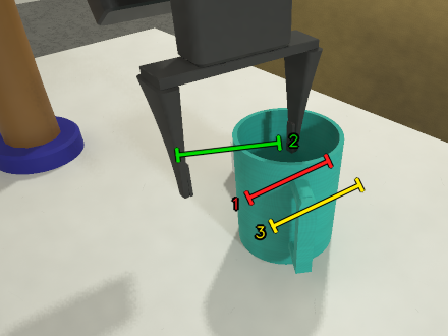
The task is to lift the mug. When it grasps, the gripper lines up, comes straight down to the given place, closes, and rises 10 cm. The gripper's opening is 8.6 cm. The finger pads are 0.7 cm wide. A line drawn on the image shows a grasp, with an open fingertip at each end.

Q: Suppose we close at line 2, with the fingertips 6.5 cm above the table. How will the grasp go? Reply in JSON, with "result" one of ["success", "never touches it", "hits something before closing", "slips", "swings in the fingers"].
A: {"result": "hits something before closing"}
